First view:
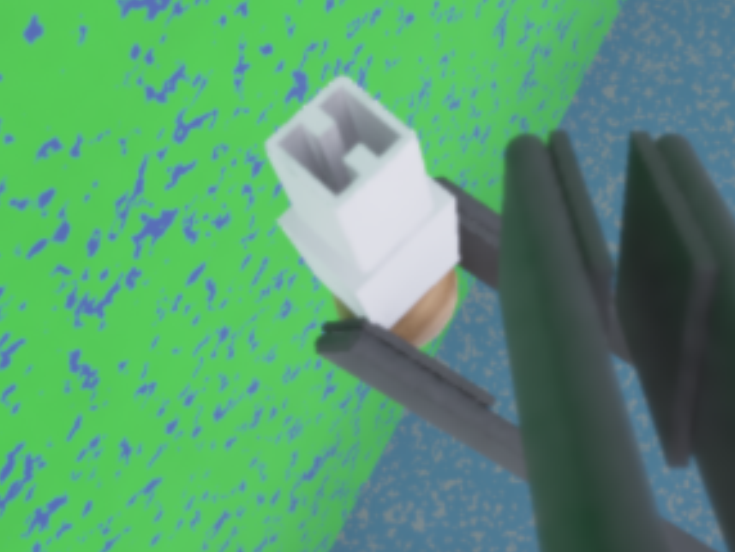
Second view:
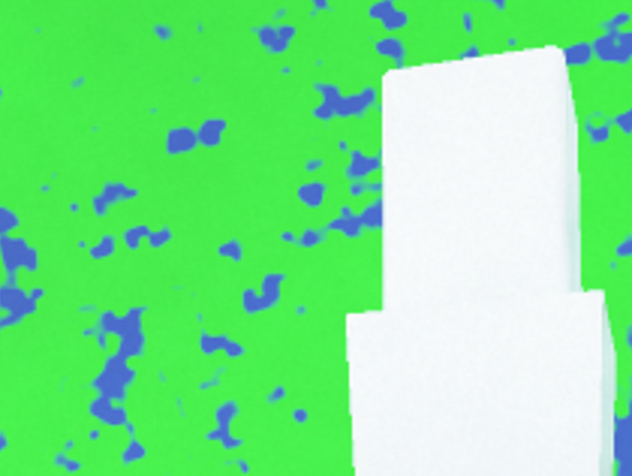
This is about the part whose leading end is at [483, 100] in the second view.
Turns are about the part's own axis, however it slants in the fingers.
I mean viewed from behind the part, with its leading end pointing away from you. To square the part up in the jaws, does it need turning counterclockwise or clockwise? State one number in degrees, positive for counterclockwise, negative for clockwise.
-18
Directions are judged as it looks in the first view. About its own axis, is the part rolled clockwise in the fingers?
Yes
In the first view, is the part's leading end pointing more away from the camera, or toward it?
Toward
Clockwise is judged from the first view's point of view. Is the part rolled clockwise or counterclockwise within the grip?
Clockwise
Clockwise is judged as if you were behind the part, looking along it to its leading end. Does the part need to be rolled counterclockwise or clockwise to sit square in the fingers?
Clockwise
